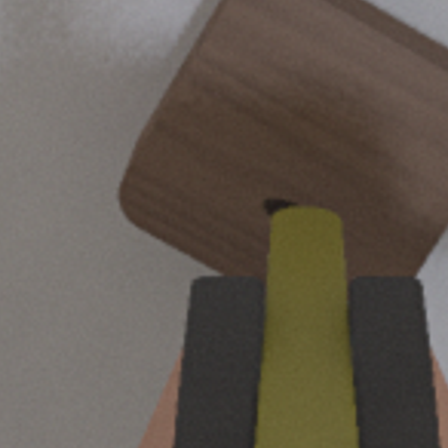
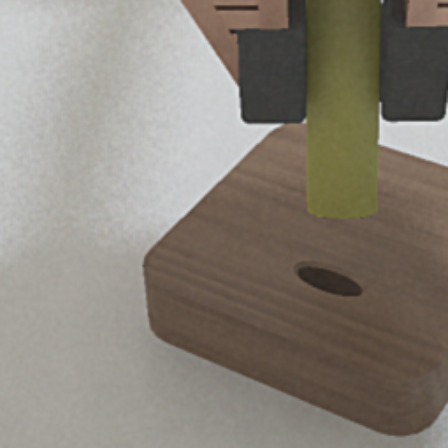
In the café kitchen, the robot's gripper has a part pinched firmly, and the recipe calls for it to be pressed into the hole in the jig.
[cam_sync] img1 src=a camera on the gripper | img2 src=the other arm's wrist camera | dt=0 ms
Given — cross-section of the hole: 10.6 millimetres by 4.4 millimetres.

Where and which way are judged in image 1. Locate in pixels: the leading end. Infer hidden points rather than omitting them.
(306, 218)
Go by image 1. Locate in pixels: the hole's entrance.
(294, 221)
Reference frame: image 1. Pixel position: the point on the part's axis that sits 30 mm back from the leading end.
(306, 377)
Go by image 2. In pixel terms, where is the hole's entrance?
(329, 278)
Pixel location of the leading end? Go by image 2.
(342, 212)
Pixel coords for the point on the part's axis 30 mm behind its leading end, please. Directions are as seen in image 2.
(343, 27)
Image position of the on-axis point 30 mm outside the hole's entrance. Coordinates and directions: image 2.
(330, 106)
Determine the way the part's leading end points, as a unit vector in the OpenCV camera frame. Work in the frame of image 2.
[0.00, 0.86, 0.52]
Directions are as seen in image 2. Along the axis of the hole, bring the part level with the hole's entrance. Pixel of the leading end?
(341, 252)
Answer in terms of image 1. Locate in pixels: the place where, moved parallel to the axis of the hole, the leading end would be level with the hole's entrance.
(306, 187)
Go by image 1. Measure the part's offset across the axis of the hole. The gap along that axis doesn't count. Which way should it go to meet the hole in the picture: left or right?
Left
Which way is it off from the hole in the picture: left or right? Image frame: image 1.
Right
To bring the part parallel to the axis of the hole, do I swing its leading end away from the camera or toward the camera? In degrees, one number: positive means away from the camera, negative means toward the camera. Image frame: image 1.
-3.6
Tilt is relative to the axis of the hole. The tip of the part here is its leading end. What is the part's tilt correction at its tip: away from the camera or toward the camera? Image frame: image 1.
The tip needs 3.6° toward the camera.
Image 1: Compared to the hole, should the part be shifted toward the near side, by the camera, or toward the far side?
Toward the far side, 6 mm.
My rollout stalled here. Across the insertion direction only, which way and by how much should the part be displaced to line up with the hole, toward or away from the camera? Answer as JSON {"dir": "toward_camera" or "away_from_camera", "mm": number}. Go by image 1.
{"dir": "away_from_camera", "mm": 6}
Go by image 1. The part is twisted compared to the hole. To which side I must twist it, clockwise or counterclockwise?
Clockwise
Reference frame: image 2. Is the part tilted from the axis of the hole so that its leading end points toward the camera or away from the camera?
toward
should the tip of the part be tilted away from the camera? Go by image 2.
yes
